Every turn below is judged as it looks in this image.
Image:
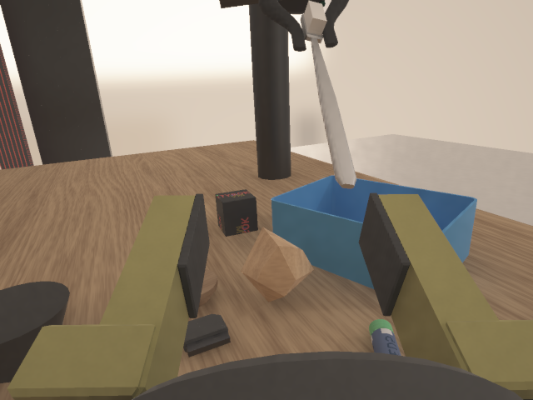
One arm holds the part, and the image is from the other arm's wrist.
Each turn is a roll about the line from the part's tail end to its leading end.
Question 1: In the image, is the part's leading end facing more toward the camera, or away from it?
Toward
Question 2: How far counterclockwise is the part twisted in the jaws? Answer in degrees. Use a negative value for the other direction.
-21
